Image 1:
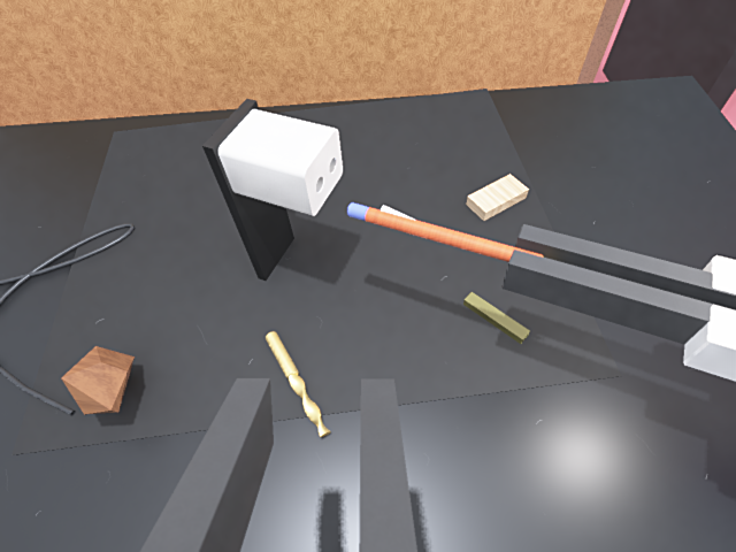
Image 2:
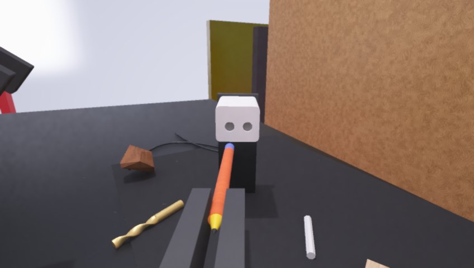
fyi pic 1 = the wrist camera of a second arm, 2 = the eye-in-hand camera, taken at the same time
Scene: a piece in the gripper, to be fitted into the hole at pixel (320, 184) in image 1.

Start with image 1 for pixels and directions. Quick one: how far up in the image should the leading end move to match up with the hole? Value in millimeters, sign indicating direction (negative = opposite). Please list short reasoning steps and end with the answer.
Leading end at [349, 209], hole at [320, 184]
Gap along the axis ≈ 17.9 mm
Pushed straight in, it lands at [323, 201]
Its miss has a component of 15.5 px down in the image
Scale that way ≈ 1.66 px/mm
Offset = 15.5 / 1.66 = 9.3 mm
=> 9.3

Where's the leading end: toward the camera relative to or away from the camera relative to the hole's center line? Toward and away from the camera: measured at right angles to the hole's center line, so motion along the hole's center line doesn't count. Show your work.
Image 1: leading end at [349, 209], hole at [320, 184]
Image 2: leading end at [229, 147], hole at [229, 126]
Let g be the gap along the axis, d the offset away from image 1's camera, and s the offset downward in image 1
s ≈ 9.3 mm
In image 1 it looks 21.0 mm out along the axis: 0.91 g + 0.41 d - 0.01 s = 21.0
In image 2 it looks 2.4 mm across the axis (right is positive): 0.74 d - 0.67 s = 2.4
Solving: g = 17.9 mm, d = 11.7 mm
=> Away

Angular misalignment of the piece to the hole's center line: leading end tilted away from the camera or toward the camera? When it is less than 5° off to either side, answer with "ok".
ok
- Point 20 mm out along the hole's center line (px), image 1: [350, 193]
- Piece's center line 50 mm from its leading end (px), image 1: [426, 230]
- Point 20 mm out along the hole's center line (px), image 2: [228, 132]
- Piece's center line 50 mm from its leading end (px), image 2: [225, 168]
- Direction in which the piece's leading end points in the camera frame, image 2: [0.00, -0.28, 0.96]
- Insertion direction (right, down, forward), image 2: [-0.02, -0.31, 0.95]
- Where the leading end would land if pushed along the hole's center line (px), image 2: [230, 140]
